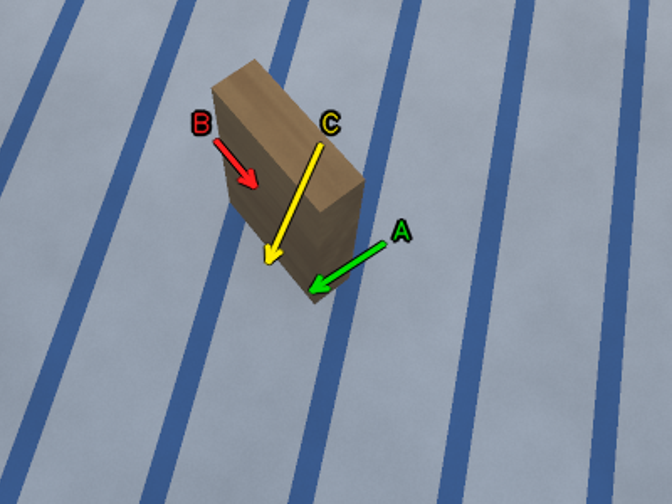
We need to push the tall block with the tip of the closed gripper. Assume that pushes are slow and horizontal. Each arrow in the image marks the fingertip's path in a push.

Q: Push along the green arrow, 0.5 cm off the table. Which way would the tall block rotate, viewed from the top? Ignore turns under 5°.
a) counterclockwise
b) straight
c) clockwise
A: c

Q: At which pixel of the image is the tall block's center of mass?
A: (287, 192)

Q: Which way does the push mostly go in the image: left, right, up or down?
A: left
